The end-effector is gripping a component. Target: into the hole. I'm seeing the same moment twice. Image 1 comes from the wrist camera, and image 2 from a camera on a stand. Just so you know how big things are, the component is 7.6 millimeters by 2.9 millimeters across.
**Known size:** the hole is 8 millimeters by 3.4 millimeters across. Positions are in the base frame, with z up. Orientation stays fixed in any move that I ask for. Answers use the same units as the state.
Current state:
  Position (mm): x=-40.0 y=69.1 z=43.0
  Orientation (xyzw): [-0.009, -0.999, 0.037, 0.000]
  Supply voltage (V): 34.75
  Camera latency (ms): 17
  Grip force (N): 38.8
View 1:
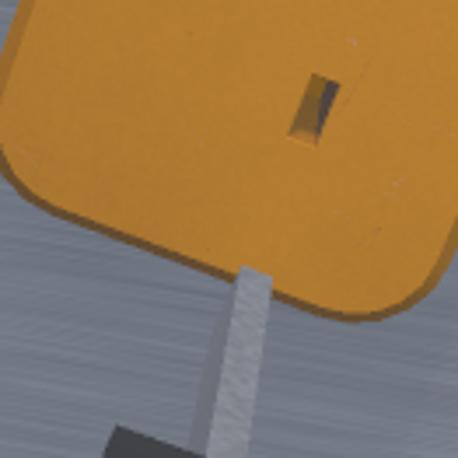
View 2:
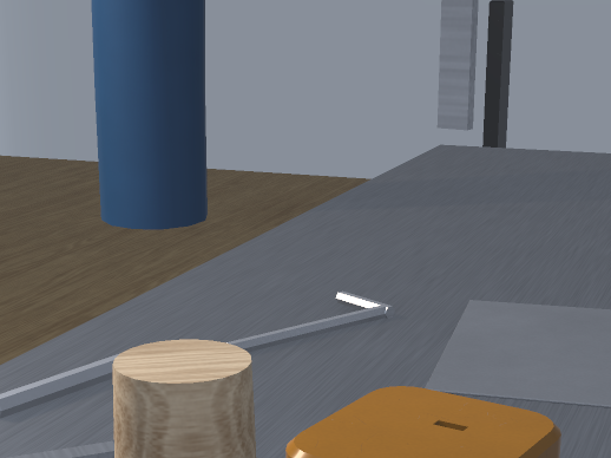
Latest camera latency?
17 ms
